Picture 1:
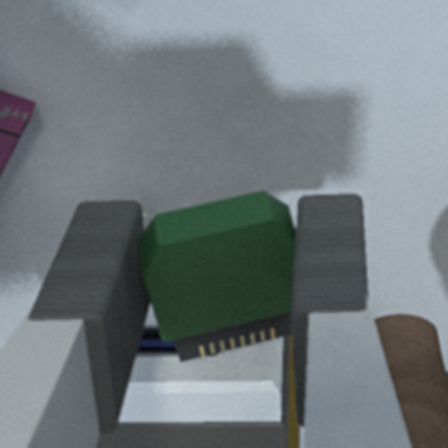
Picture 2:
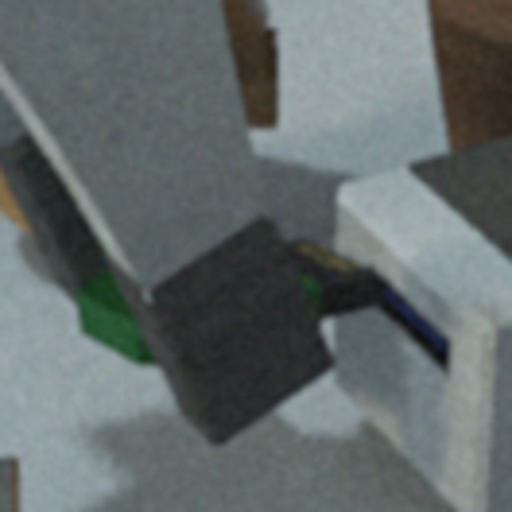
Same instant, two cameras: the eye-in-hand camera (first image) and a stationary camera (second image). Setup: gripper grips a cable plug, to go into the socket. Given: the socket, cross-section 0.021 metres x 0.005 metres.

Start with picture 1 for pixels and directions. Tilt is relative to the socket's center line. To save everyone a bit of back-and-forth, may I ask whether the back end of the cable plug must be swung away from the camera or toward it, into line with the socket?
Away

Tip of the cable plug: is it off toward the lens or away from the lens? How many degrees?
Away from the lens, 2°

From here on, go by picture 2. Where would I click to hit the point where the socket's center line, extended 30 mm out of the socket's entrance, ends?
[208, 376]

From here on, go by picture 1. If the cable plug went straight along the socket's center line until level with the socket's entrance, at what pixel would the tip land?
[236, 343]

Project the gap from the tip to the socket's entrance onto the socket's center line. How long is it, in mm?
2.4 mm

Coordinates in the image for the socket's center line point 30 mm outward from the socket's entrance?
[137, 237]

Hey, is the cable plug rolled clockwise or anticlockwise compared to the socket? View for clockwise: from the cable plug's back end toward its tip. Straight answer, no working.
anticlockwise

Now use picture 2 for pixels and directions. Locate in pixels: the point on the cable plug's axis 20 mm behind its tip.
[215, 302]

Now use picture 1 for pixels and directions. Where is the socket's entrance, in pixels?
[157, 340]

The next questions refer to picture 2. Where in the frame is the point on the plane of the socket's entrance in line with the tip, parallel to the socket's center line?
[358, 266]

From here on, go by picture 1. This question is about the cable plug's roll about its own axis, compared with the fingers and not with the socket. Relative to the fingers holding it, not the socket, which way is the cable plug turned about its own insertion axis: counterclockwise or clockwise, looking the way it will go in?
Counterclockwise

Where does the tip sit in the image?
[236, 336]

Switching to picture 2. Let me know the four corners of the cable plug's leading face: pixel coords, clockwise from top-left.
[304, 236], [382, 272], [384, 305], [306, 268]

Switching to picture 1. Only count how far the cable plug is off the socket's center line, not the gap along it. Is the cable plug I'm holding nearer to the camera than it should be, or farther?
It's nearer than it should be.

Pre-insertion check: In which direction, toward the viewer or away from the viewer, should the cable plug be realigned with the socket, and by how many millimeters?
Away from the viewer, 3.7 mm

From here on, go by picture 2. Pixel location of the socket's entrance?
[409, 320]

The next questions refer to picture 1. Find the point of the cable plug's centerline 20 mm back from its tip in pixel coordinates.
[224, 275]

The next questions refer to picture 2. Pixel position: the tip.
[343, 270]

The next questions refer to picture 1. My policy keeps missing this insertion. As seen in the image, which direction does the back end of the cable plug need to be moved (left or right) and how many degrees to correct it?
Right, 3 degrees
